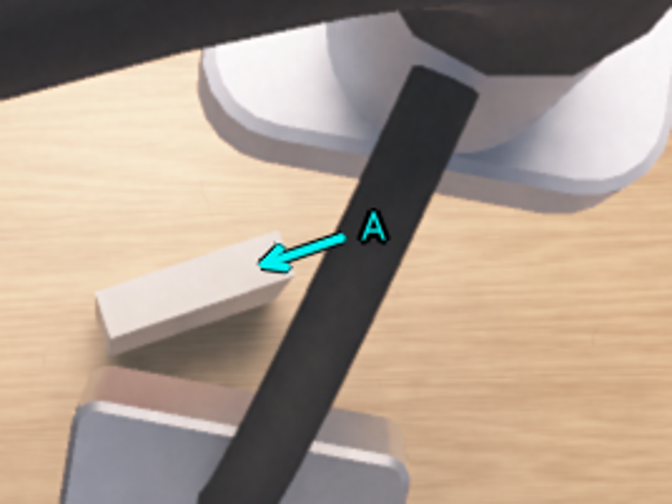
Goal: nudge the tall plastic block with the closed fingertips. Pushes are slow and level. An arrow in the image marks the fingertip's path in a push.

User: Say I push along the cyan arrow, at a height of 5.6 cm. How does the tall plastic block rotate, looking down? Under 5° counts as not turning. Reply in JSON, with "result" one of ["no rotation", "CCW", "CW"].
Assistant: {"result": "no rotation"}
